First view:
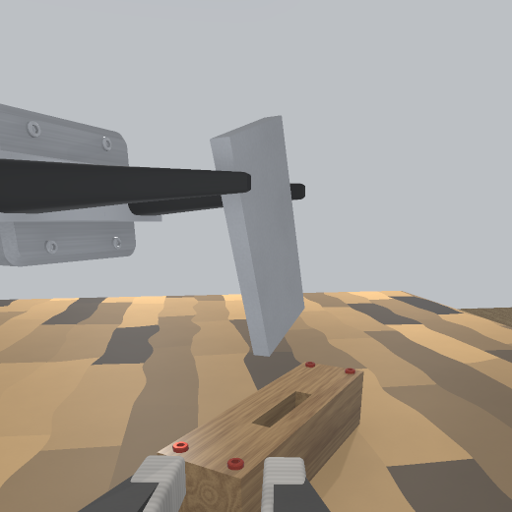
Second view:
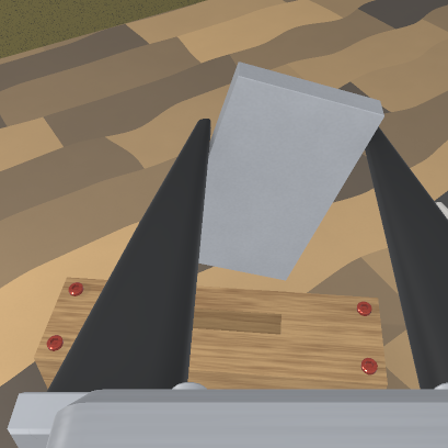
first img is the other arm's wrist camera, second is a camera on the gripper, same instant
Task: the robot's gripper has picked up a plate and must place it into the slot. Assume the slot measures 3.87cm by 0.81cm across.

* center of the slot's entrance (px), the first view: [283, 407]
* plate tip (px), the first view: [281, 330]
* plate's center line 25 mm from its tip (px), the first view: [271, 268]
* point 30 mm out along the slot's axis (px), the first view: [285, 336]
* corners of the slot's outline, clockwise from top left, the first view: [251, 422], [295, 391], [312, 394], [269, 427]
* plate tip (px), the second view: [230, 261]
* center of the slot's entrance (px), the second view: [226, 320]
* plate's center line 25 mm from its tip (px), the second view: [254, 210]
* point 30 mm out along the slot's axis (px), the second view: [223, 265]
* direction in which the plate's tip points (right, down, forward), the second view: [-0.31, 0.72, 0.62]
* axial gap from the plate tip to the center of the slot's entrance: 33.0 mm
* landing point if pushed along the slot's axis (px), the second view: [232, 322]
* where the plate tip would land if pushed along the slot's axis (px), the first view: [280, 409]
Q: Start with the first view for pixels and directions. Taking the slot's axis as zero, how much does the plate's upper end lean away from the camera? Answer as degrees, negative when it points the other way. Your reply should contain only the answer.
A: -16
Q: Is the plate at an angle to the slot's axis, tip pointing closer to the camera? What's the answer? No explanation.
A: no
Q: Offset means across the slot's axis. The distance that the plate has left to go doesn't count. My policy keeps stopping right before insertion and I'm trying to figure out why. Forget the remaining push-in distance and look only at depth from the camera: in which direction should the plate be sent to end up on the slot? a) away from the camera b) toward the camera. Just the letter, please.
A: a
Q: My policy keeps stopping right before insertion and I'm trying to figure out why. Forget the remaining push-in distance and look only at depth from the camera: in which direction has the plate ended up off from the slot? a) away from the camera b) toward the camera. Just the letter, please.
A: b
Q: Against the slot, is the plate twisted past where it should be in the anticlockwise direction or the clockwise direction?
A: anticlockwise
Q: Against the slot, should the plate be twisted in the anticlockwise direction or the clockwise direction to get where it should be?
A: clockwise
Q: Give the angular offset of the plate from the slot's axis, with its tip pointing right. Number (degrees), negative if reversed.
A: 8
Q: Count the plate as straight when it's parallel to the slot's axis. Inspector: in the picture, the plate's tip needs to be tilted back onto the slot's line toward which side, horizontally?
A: Left
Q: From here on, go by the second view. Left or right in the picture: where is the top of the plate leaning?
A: Right
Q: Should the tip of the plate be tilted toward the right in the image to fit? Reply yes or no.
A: yes
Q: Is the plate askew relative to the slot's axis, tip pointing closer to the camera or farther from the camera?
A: farther
